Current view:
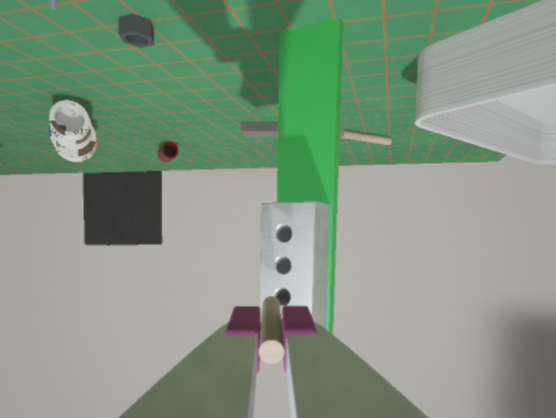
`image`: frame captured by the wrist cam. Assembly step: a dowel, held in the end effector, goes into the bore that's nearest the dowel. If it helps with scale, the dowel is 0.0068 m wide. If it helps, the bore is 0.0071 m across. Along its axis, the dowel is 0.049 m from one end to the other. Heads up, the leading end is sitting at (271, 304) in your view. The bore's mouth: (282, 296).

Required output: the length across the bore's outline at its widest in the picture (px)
17 px
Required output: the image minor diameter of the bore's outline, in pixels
15 px
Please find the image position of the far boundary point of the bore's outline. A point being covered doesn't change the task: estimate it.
(275, 298)
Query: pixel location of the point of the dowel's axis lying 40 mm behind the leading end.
(271, 341)
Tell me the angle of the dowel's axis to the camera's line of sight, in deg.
15°
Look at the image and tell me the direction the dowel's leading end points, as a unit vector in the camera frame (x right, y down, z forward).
[-0.02, -0.20, 0.98]
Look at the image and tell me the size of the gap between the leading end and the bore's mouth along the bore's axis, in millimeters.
9.4 mm
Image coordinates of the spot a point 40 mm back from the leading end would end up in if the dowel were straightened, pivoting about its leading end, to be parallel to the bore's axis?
(206, 322)
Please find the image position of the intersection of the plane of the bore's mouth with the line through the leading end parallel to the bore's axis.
(282, 301)
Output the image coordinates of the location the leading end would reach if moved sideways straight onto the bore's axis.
(271, 299)
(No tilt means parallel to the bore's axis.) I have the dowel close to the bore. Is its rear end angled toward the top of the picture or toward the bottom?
Bottom
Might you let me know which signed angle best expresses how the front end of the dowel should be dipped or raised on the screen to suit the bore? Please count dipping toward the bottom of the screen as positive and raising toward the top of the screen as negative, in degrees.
+15°
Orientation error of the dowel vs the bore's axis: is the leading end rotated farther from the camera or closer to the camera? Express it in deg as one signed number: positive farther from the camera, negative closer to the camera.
+27
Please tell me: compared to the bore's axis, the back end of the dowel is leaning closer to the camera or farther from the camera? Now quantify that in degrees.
Closer, 27°
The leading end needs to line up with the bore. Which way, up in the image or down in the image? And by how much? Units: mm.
Up, 1.9 mm
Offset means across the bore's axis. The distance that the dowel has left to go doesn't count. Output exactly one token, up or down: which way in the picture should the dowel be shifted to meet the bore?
up
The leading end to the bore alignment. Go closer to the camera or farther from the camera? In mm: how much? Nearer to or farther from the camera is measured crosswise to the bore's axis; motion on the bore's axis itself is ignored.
Closer, 0.5 mm
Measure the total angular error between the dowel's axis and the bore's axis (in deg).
30°
